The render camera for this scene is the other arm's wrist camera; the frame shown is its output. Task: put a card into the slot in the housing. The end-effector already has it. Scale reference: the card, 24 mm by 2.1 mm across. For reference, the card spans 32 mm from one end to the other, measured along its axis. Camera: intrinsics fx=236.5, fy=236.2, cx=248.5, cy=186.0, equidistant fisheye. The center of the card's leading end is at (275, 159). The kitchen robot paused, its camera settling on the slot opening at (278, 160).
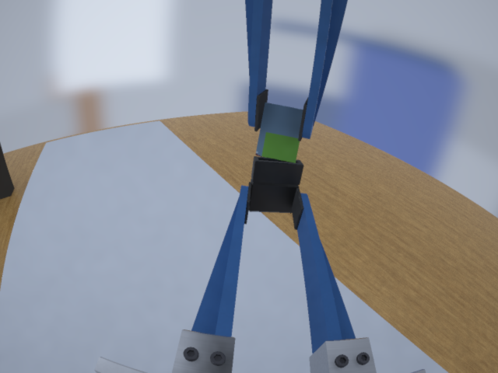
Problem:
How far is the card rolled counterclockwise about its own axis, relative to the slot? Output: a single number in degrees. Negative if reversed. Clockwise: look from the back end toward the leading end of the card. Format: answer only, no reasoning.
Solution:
-13
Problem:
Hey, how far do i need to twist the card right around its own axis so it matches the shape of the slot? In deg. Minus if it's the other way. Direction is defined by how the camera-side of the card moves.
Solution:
13
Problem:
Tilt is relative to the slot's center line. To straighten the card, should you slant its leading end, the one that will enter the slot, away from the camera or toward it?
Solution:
away
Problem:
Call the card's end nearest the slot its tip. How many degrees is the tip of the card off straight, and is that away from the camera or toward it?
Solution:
16°, toward the camera
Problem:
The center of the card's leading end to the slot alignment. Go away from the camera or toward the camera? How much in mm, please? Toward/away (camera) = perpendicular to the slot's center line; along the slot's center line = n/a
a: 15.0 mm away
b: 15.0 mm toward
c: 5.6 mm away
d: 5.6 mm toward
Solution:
c
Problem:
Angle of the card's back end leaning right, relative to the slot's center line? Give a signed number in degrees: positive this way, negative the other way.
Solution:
2
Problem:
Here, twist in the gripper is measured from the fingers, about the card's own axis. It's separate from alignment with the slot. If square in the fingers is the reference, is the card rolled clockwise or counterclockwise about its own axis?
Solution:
Counterclockwise
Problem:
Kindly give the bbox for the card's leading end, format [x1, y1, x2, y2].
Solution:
[255, 155, 295, 163]
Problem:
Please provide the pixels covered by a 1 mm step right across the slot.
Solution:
1.6
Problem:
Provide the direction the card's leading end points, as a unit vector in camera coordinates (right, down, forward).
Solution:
[-0.18, 0.97, 0.19]
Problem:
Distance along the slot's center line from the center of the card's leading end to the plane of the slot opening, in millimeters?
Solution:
2.4 mm
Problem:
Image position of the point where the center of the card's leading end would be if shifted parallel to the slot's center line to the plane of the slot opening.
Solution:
(274, 162)
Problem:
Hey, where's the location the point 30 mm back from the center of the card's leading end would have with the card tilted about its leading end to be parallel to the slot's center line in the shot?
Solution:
(283, 109)
